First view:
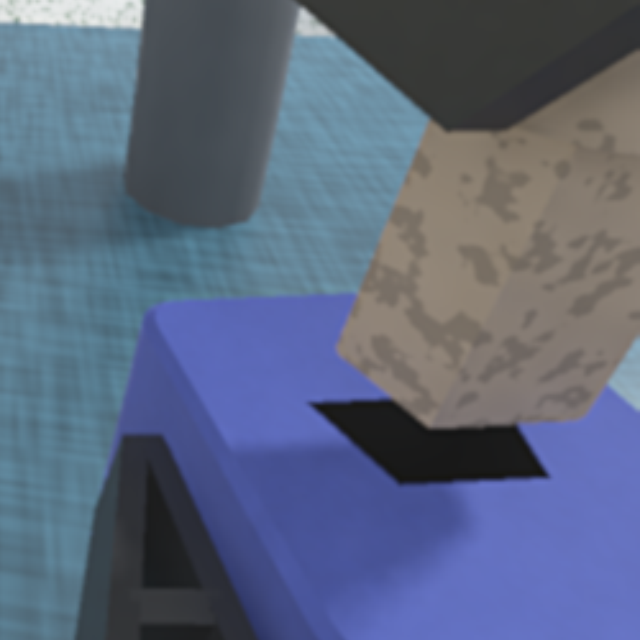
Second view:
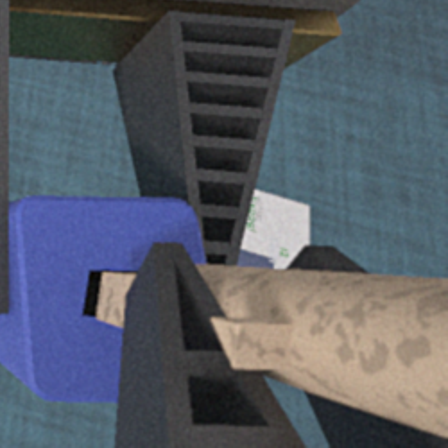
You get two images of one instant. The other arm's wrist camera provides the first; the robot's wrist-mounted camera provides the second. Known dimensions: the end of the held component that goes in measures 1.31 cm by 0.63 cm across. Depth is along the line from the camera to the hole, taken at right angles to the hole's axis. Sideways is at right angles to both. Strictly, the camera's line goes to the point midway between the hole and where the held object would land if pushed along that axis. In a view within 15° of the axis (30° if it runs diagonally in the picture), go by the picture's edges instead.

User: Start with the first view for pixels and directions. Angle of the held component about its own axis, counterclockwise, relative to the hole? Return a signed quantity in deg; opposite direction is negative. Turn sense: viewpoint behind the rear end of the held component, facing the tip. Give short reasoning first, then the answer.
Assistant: Across its tip, its midline runs from (431,351) to (502,424)
Matched to the hole, that would run from (431,351) to (502,424)
So it's rolled about 0°
So: 0
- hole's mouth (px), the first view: (437,437)
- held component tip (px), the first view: (465,386)
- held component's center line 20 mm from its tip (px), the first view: (617,102)
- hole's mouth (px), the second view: (122,293)
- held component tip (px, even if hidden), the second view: (135,295)
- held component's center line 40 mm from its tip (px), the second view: (348,336)
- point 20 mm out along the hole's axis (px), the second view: (190,306)
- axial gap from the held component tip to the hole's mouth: 4.7 mm
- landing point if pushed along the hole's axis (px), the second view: (122,293)
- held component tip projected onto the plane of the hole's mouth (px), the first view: (437,438)
